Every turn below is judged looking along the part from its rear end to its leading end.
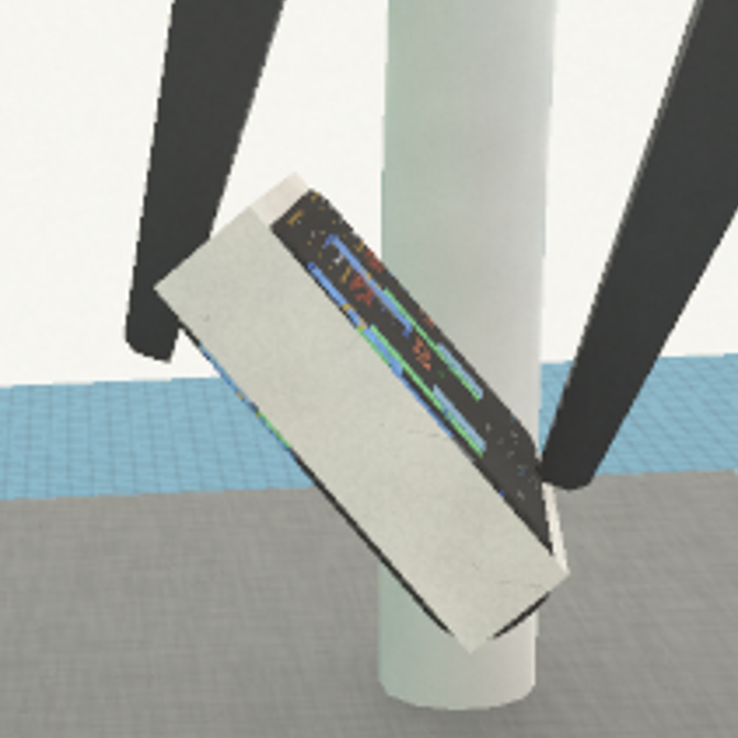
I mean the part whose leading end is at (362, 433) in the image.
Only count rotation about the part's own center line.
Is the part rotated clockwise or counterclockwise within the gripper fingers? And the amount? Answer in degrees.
32° counterclockwise
